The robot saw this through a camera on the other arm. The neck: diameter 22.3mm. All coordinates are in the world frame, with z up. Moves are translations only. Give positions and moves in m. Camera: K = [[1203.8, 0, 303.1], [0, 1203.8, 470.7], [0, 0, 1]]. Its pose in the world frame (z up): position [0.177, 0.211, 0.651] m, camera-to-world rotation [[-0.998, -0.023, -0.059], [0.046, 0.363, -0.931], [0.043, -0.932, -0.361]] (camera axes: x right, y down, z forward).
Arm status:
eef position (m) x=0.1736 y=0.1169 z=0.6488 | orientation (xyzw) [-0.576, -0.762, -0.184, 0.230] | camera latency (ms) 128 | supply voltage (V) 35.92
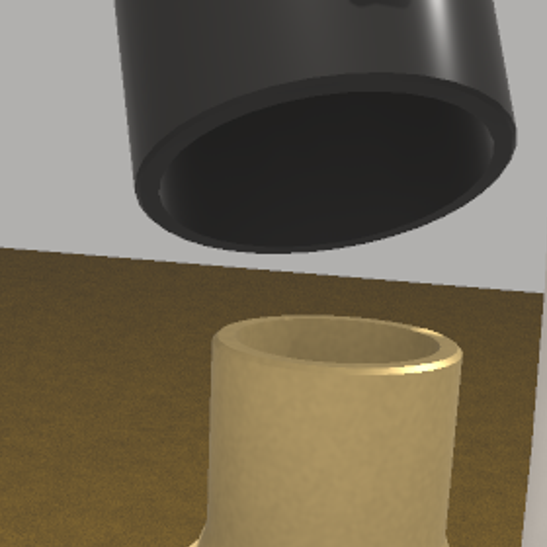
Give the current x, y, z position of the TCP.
x=0.1736 y=0.1169 z=0.6488
